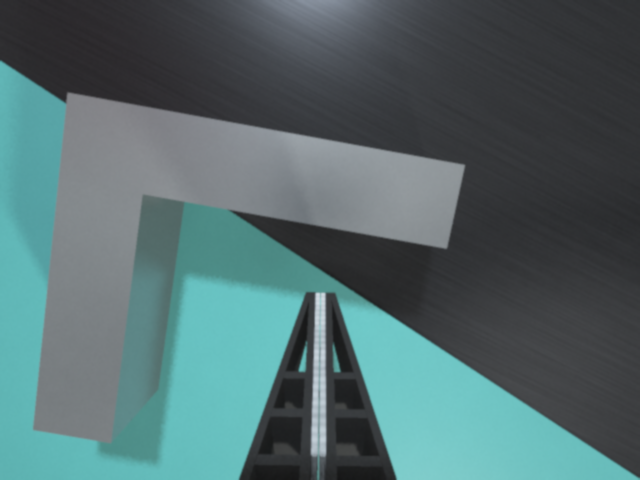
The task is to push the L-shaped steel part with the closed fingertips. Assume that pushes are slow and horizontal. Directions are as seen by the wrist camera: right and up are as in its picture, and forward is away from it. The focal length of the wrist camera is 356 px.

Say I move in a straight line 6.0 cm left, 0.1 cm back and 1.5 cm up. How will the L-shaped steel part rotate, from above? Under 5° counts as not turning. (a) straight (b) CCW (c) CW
c
